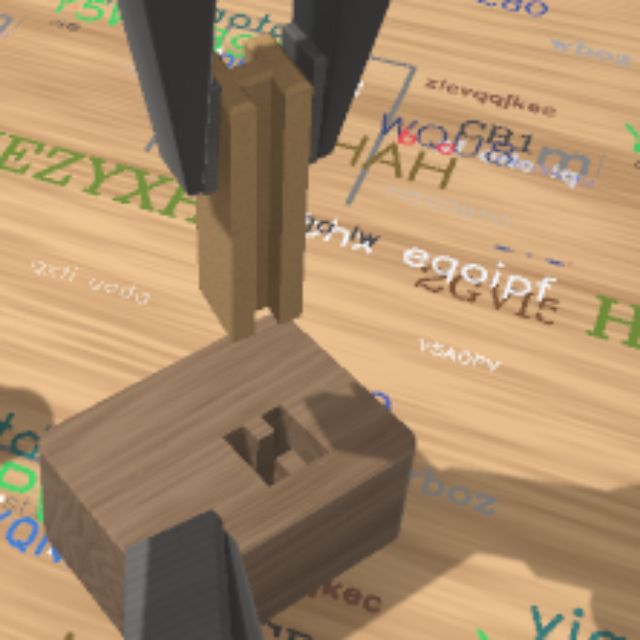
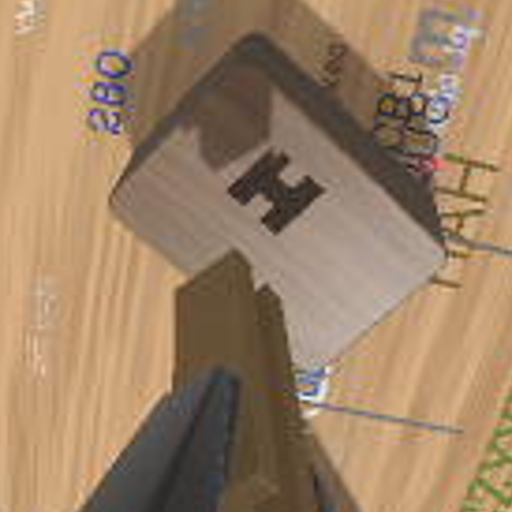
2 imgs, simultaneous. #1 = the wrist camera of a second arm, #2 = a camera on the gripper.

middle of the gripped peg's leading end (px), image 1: [249, 305]
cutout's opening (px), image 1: [275, 444]
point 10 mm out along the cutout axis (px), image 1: [278, 408]
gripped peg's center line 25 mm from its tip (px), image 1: [250, 212]
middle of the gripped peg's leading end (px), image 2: [227, 292]
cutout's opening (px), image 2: [275, 190]
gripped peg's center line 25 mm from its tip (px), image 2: [234, 377]
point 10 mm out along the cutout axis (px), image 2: [271, 211]
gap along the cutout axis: 28.5 mm
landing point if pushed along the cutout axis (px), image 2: [242, 222]
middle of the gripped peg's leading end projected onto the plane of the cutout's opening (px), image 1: [242, 412]
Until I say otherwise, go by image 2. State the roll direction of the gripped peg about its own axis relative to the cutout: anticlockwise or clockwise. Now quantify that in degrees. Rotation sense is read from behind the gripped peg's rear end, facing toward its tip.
11 degrees clockwise
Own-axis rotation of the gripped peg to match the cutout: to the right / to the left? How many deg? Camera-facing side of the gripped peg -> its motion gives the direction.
11 degrees left
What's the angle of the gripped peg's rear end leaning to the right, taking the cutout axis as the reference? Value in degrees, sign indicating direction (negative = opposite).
8
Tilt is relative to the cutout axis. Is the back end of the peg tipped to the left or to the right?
right
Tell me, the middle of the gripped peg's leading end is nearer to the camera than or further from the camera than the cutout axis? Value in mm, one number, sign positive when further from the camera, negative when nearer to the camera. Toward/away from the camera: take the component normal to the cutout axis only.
8.0
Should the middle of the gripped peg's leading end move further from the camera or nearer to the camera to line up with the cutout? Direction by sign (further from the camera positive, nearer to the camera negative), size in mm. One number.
-8.0
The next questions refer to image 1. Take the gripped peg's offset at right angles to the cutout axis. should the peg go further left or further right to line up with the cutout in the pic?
further right
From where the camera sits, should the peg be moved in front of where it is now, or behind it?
in front
